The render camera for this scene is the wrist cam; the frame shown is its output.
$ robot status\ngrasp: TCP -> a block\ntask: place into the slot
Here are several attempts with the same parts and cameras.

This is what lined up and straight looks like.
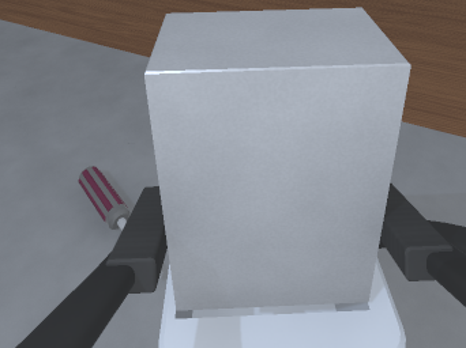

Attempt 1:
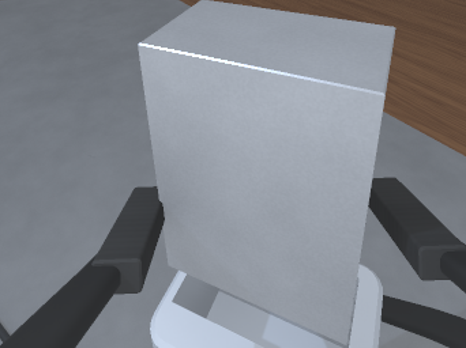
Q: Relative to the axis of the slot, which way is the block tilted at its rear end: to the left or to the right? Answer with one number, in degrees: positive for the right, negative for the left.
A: -1
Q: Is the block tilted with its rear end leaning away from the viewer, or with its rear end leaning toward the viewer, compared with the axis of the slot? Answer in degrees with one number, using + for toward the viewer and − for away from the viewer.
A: 0
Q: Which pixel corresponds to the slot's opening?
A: x=267, y=289

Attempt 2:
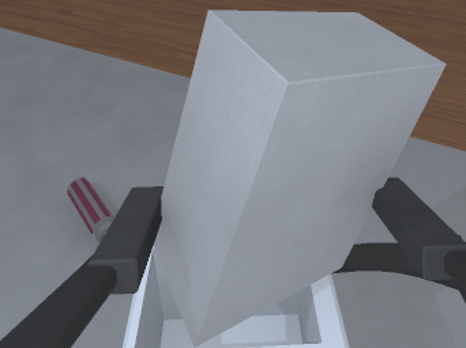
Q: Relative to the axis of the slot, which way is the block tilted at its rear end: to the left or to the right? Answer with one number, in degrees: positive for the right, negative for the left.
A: +16
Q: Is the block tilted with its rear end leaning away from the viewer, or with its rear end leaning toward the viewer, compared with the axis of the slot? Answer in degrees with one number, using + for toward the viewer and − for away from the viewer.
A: -1
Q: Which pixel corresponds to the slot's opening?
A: x=228, y=291

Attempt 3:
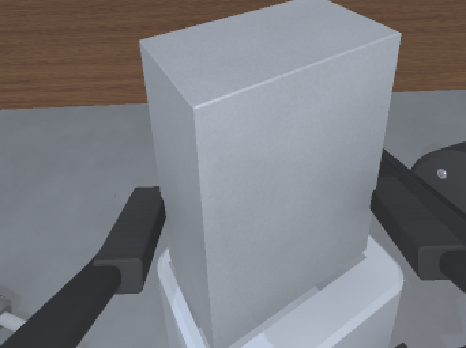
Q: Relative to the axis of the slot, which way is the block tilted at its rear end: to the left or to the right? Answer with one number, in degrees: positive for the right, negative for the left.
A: 0
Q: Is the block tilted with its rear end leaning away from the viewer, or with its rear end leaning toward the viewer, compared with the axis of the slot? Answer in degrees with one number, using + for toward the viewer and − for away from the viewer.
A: 0
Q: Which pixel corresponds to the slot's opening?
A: x=267, y=259

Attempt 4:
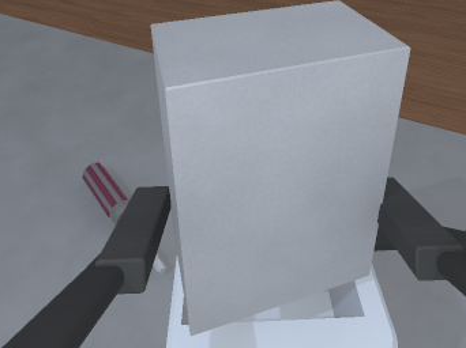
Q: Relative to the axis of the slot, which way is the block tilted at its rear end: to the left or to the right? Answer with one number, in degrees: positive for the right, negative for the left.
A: 0
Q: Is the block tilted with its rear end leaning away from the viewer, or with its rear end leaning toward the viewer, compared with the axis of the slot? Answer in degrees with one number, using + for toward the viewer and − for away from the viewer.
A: -2
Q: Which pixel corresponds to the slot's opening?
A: x=268, y=267
